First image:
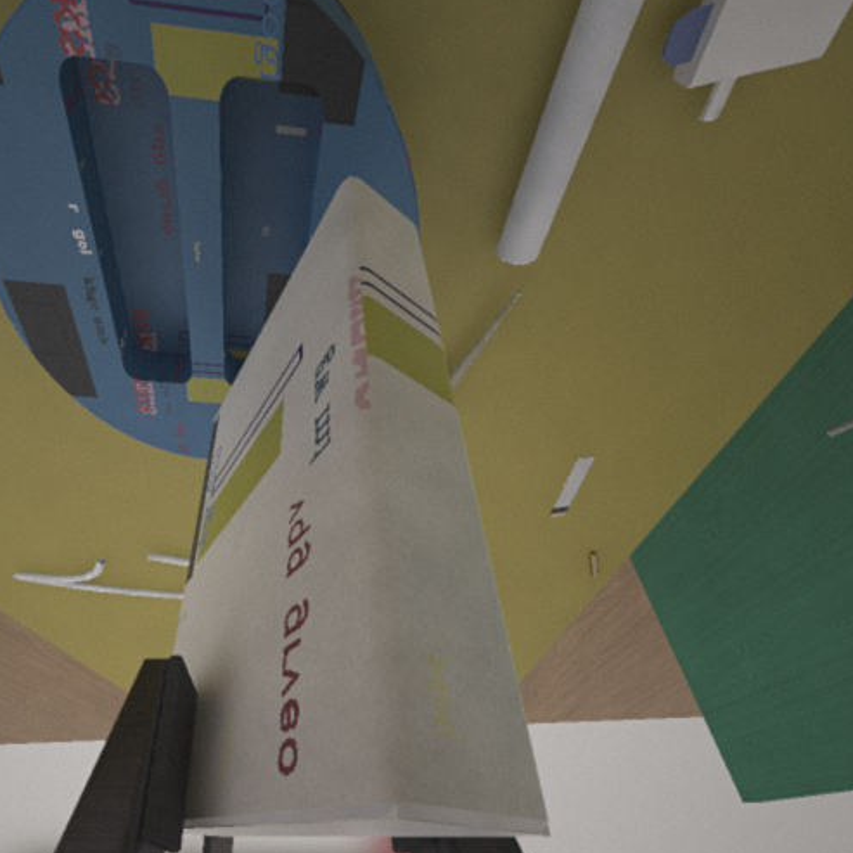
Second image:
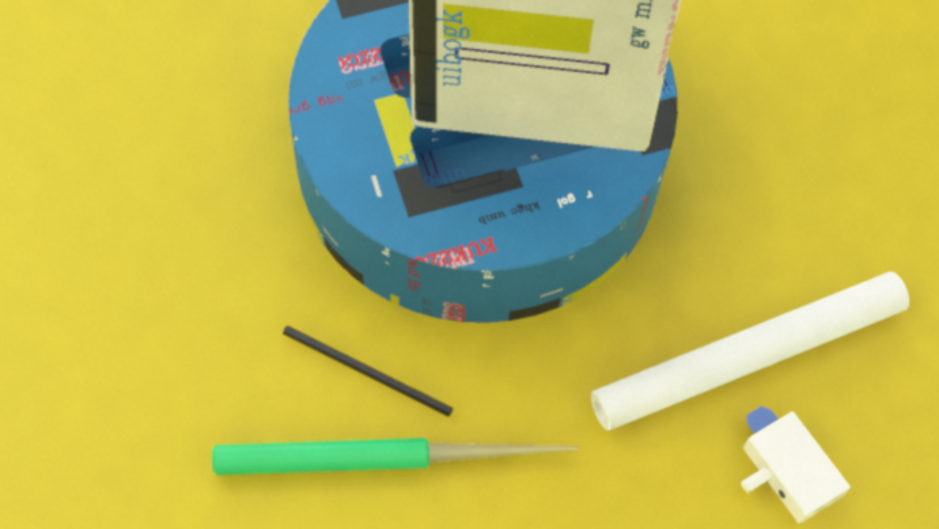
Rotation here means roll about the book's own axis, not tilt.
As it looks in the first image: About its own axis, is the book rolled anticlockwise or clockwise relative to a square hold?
Clockwise
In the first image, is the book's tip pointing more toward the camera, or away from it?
Away
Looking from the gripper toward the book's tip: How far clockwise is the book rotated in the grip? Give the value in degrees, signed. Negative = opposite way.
31
